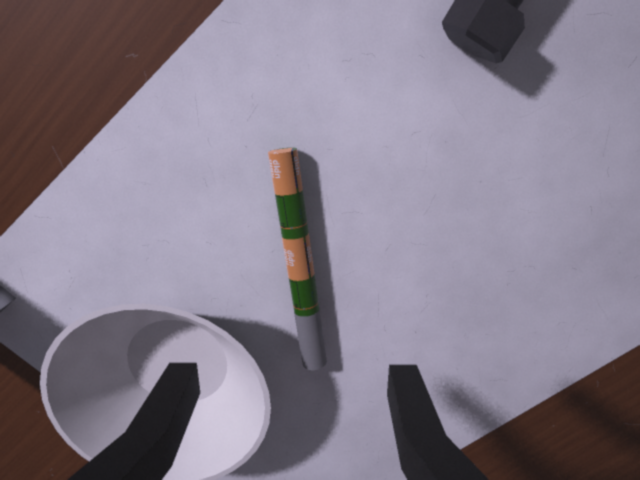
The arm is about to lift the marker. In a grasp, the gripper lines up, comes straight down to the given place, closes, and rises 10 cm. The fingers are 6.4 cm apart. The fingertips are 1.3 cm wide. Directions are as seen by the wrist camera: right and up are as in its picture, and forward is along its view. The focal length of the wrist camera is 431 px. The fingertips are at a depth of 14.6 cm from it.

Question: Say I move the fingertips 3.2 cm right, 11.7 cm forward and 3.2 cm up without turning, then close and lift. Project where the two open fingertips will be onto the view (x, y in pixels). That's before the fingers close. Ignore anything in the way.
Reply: (305, 264) and (411, 265)

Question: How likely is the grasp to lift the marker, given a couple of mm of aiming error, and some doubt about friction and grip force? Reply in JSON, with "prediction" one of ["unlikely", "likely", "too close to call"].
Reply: {"prediction": "unlikely"}

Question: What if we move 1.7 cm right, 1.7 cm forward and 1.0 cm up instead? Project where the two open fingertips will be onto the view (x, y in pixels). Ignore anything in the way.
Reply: (255, 338) and (425, 339)

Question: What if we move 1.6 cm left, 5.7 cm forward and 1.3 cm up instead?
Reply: (198, 311) and (334, 312)

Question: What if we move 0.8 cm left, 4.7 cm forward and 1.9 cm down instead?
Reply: (209, 386) and (352, 387)

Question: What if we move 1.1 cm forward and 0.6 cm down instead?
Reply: (207, 384) and (383, 386)
